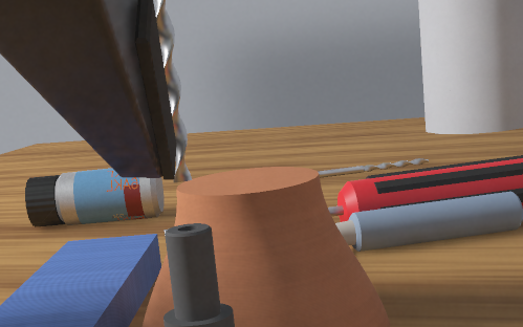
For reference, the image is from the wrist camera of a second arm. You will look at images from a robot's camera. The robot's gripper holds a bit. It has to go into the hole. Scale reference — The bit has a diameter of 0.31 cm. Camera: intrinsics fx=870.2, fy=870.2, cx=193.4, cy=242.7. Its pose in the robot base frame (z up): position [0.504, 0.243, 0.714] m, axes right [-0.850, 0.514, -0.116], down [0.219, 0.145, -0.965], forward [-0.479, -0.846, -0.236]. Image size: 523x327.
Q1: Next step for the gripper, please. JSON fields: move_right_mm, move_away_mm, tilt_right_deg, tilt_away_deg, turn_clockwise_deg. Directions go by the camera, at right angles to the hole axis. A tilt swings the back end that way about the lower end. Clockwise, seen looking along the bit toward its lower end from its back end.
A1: {"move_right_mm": -0.1, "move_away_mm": 3.6, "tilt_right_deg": 0, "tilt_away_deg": 0, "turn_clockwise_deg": 0}
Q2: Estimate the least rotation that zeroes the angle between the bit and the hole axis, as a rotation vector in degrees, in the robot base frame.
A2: [0, 0, 0]
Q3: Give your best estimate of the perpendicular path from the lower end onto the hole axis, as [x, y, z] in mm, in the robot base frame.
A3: [-1.6, -3.2, 0.0]
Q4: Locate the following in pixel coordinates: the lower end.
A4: [182, 181]
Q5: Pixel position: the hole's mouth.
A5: [187, 228]
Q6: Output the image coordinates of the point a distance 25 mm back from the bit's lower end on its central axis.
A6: [162, 17]
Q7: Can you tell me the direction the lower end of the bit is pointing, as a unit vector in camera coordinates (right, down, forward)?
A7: [0.12, 0.97, 0.23]
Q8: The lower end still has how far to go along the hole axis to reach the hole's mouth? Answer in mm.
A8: 8 mm
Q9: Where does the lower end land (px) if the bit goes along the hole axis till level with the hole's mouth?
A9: [189, 233]
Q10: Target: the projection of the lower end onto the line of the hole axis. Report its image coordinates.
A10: [181, 177]
